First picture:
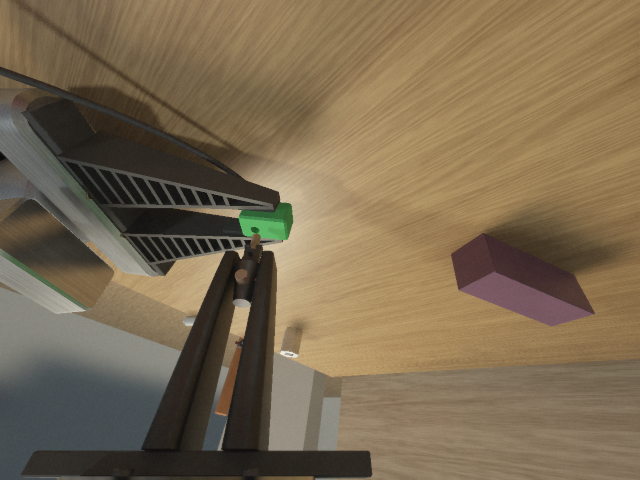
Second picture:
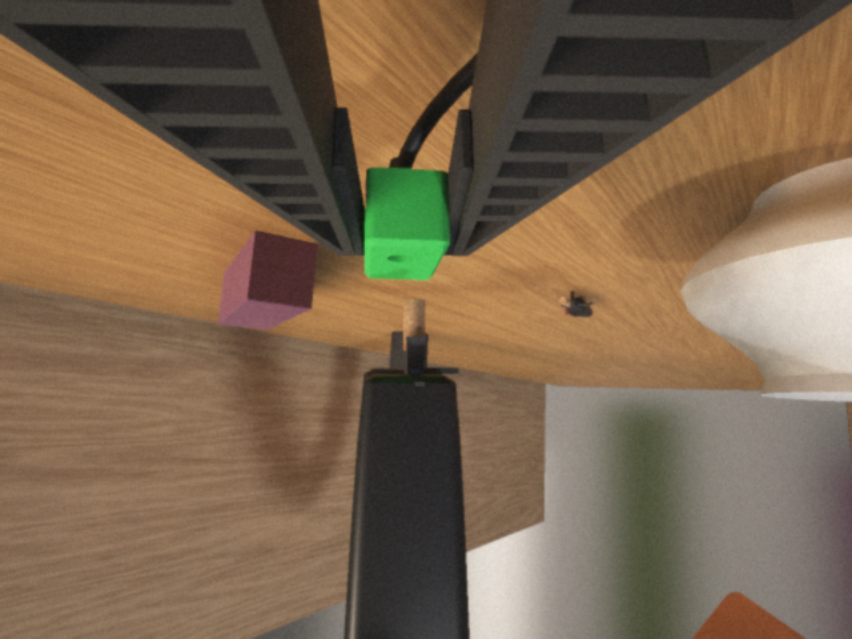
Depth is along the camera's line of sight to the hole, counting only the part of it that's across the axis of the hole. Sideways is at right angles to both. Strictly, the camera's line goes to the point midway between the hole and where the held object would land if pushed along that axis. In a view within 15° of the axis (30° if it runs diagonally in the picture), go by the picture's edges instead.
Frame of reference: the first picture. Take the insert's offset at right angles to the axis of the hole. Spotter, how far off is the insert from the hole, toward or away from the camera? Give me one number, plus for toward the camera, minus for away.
+5 mm

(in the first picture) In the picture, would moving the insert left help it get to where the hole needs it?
Yes

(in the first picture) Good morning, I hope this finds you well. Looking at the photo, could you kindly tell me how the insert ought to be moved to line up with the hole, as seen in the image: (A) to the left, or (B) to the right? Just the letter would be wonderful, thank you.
A

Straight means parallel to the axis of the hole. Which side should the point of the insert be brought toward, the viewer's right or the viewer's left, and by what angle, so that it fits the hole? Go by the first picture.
The viewer's right, 7.3°
